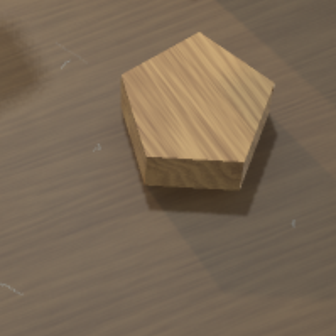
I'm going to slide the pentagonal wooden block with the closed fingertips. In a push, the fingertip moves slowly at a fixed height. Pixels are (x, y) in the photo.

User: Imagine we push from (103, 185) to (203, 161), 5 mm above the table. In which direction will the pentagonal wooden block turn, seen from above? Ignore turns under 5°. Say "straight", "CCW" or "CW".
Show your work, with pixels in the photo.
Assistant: In the photo, it goes mostly right.
The center of mass is at (195, 115). Projected to the push's height, it's at (194, 124).
The push's line passes below the center of mass.
Pushing right, below the center of mass, turns it counterclockwise.
Answer: CCW
